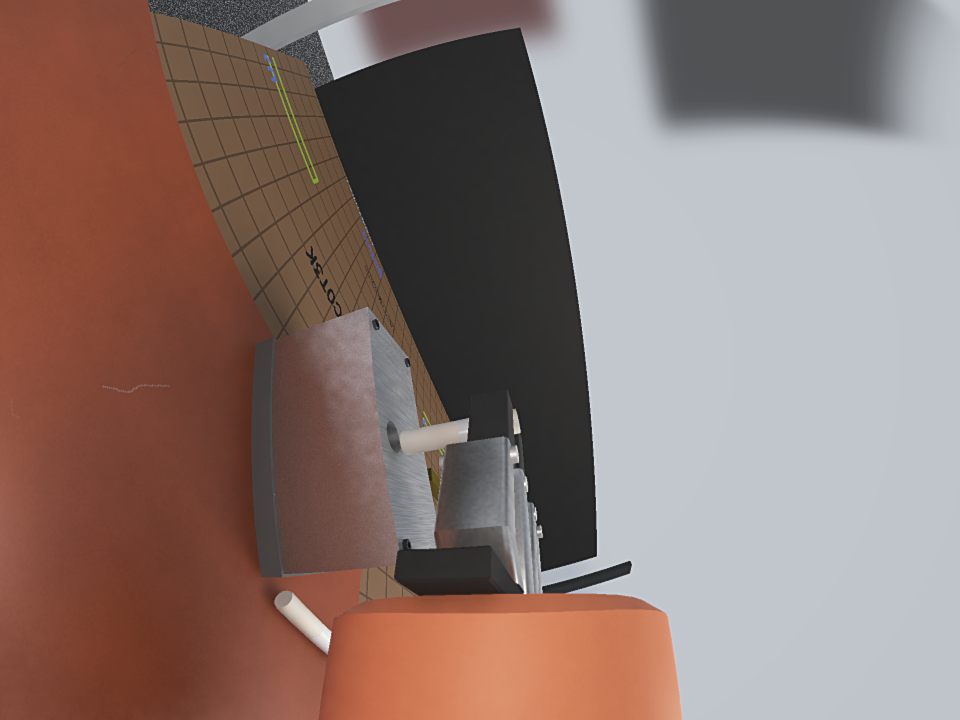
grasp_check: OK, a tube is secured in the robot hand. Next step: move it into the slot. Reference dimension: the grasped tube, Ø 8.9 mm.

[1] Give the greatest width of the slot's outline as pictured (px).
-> 33 px
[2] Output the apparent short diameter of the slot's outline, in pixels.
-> 11 px
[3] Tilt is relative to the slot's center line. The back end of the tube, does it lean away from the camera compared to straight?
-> Yes
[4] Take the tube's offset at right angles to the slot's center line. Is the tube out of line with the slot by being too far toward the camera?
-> No
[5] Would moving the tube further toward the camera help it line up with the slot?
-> Yes
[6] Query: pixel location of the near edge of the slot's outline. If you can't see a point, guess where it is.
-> (388,438)
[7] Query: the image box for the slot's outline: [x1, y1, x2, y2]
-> [386, 420, 400, 453]
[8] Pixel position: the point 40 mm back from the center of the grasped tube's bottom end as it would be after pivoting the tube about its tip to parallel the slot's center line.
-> (510,415)
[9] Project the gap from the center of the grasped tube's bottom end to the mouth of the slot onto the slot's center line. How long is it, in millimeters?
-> 1.7 mm
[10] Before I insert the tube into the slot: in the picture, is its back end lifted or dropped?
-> Dropped
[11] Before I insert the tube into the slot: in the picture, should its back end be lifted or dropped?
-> Lifted
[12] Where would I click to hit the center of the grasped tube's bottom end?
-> (402,443)
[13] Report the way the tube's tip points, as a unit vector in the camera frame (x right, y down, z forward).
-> [-0.98, 0.20, 0.00]
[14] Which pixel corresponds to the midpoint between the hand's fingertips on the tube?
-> (498,419)
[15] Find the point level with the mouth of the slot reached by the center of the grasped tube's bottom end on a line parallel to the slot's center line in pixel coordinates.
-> (398,444)
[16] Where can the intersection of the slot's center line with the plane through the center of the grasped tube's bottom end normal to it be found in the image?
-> (397,435)
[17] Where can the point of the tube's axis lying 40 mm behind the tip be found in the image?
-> (511,422)
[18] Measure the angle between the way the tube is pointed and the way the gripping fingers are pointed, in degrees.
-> 99°
